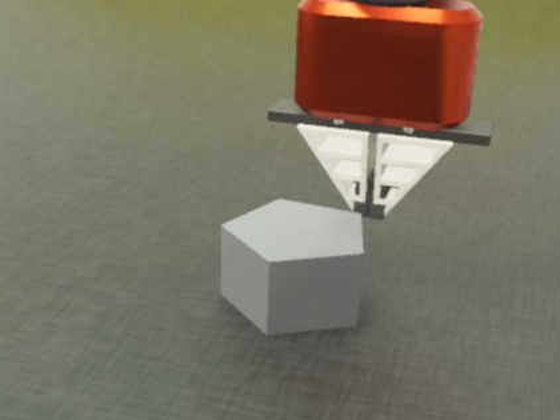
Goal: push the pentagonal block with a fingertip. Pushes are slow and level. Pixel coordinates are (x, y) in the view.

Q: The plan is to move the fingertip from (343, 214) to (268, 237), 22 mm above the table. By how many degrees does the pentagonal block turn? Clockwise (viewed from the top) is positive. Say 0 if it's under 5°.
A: -18
